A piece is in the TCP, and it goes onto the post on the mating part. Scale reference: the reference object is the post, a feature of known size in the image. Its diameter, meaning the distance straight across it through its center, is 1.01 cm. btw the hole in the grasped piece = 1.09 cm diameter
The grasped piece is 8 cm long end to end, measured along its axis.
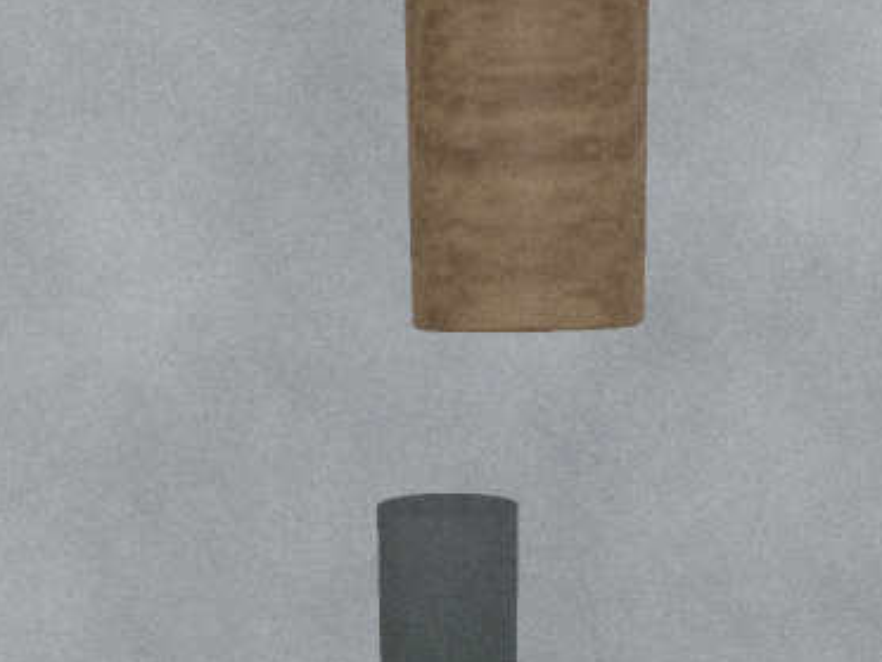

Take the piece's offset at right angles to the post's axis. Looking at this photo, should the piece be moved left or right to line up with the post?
It should be moved left.
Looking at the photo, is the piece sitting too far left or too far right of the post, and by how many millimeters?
Too far right, 5.8 mm
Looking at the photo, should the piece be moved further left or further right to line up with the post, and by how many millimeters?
Further left, 5.8 mm
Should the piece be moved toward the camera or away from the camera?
toward the camera
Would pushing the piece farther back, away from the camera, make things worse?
Yes
